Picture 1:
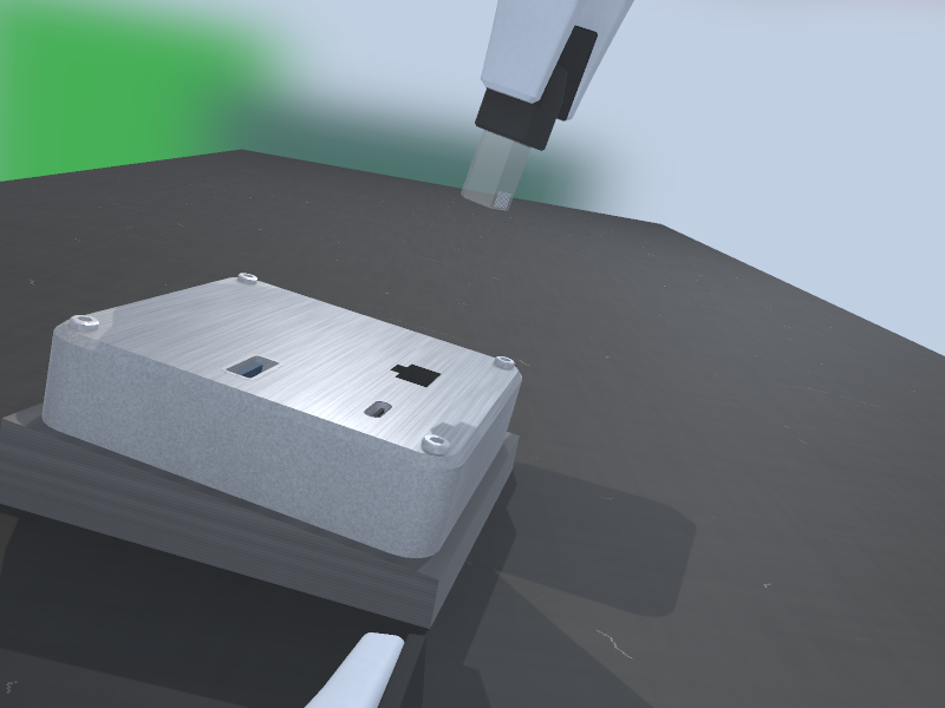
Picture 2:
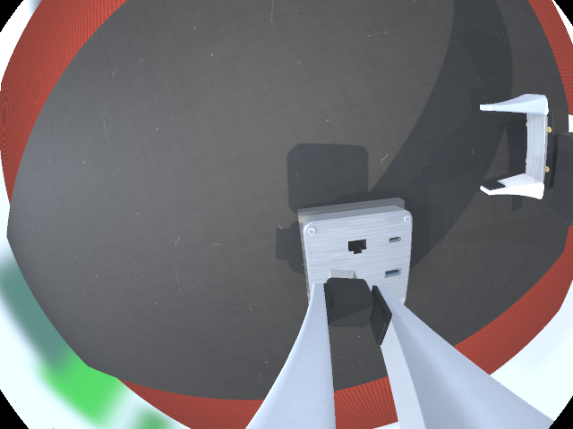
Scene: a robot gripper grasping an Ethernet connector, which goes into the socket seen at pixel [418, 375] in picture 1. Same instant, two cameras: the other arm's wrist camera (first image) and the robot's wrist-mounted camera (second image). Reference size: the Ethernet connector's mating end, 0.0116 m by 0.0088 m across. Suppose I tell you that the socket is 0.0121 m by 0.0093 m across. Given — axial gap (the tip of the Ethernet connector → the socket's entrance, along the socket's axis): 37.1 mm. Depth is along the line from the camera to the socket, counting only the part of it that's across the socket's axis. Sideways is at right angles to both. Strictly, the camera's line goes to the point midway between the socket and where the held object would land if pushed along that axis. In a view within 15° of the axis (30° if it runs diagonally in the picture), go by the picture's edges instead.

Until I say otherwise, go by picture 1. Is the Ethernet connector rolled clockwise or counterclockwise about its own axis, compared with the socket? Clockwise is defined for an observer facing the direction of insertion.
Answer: Clockwise
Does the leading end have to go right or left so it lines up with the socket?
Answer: Left
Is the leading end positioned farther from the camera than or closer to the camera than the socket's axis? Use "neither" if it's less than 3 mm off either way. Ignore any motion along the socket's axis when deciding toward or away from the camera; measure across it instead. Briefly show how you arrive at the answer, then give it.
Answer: Picture 1: leading end at (485, 204), socket at (418, 375)
Picture 2: leading end at (341, 275), socket at (357, 245)
Let g be the gap along the axis, d the offset away from picture 1's camera, and s the offset to the right in picture 1
s ≈ 4.5 mm
In picture 1 it looks 40.3 mm out along the axis: 0.95 g + 0.31 d = 40.3
In picture 2 it looks -14.3 mm across the axis (right is positive): -0.95 d + 0.31 s = -14.3
Solving: g = 37.0 mm, d = 16.5 mm
Answer: Farther
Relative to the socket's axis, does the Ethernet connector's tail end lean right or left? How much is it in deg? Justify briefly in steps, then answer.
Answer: Leading end at (485, 204)
20 mm back along its center line: (517, 116)
If it were straight, that would be at (510, 114)
The difference has a component of 7.6 px right
At about 4.64 px/mm, that's 7.6 / 4.64 = 1.6 mm
Its tail end leans asin(1.6 / 20) = 5° that way, so its leading end points left
Answer: Right, 5°
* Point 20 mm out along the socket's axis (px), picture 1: (442, 286)
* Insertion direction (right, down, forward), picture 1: [-0.26, 0.93, 0.27]
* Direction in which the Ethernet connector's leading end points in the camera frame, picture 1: [-0.34, 0.91, 0.23]
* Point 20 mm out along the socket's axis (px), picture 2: (365, 258)
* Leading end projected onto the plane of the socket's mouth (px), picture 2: (331, 247)
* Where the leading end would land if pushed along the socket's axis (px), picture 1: (443, 359)
